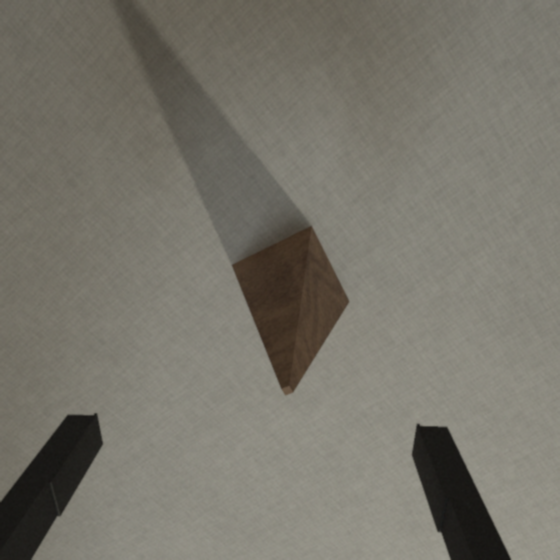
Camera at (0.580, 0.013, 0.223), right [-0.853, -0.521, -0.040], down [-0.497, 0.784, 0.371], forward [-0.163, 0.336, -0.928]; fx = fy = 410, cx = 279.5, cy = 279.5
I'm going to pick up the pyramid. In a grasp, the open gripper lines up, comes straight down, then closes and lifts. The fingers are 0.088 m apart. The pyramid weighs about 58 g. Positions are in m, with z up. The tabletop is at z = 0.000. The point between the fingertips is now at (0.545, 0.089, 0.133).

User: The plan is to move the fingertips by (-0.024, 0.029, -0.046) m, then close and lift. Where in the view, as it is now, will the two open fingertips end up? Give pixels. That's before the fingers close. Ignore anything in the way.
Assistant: (177, 421) and (387, 428)

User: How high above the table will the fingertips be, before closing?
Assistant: 0.086 m

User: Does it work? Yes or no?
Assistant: No
